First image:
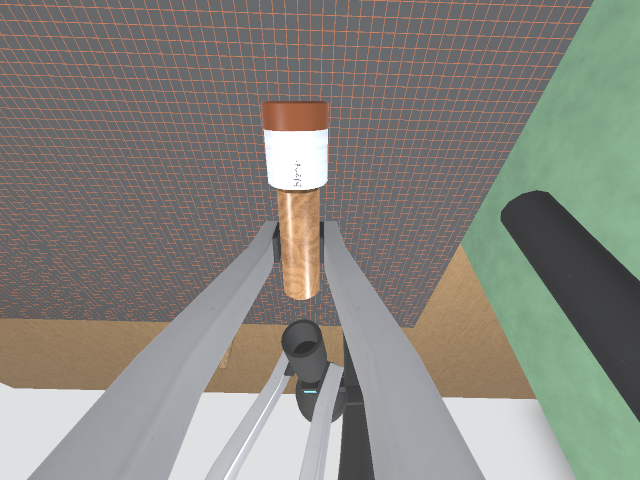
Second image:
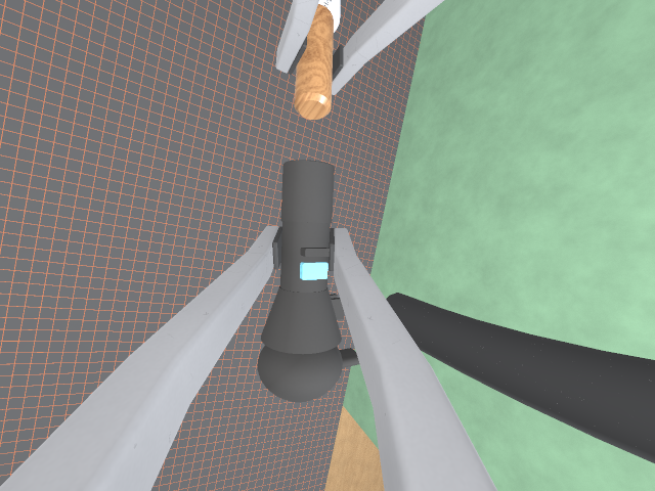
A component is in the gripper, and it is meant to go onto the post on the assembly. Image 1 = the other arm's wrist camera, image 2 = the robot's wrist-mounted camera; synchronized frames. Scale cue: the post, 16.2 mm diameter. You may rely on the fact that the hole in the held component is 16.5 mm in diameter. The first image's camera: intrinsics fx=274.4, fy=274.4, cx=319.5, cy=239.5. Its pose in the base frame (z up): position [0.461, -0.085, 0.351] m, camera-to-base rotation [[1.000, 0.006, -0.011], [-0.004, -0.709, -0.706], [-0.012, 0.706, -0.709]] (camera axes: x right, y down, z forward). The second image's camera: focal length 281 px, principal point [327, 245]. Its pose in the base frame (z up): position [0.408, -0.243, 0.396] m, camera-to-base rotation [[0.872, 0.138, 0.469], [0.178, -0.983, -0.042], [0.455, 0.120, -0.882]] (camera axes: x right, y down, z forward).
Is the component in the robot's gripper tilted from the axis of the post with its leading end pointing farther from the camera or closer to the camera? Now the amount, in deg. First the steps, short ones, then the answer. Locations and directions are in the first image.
Leading end at [301, 337]
50 mm back along its center line: [315, 376]
If it were straight, that would be at [304, 400]
The difference has a component of 19.8 px farther from the camera
At about 1.54 px/mm, that's 19.8 / 1.54 = 12.9 mm
Its back end leans asin(12.9 / 50) = 15° that way, so its leading end points closer to the camera
Answer: closer, 15°
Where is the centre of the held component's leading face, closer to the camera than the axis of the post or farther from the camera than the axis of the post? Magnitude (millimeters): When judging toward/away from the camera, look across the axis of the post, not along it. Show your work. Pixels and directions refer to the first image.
The first image: leading end at [301, 337], post at [302, 291]
The second image: leading end at [309, 165], post at [312, 110]
Let g be the gap along the axis, d the offset away from the first image's camera, and s the offset to the right in the first image
s ≈ -1.2 mm
In the first image it looks 22.8 mm out along the axis: 0.79 g - 0.61 d = 22.8
In the second image it looks 20.3 mm out along the axis: 0.78 g + 0.55 d + 0.32 s = 20.3
Solving: g = 27.6 mm, d = -1.6 mm
Answer: closer, 1.6 mm
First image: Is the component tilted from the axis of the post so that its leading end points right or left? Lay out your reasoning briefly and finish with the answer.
Leading end at [301, 337]
50 mm back along its center line: [315, 376]
If it were straight, that would be at [304, 400]
The difference has a component of 12.8 px right
At about 1.66 px/mm, that's 12.8 / 1.66 = 7.7 mm
Its back end leans asin(7.7 / 50) = 9° that way, so its leading end points left
Answer: left
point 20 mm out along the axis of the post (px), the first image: [303, 324]
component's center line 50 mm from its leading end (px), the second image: [303, 287]
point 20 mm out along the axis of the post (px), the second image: [310, 151]
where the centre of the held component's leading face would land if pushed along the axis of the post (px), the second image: [311, 107]
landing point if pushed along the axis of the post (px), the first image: [299, 293]
